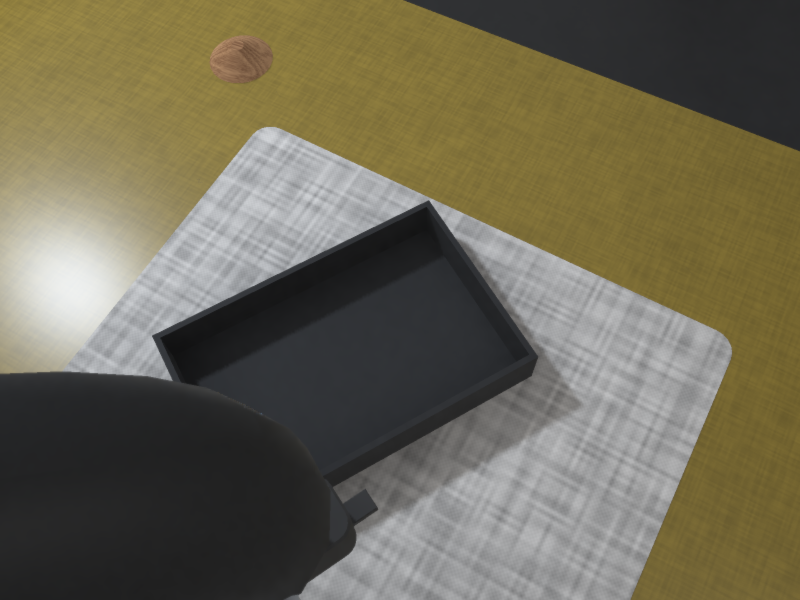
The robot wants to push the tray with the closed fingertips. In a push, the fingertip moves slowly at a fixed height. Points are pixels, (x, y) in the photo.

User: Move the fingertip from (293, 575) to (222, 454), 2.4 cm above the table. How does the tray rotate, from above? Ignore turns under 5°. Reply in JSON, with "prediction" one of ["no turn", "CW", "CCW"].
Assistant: {"prediction": "CW"}
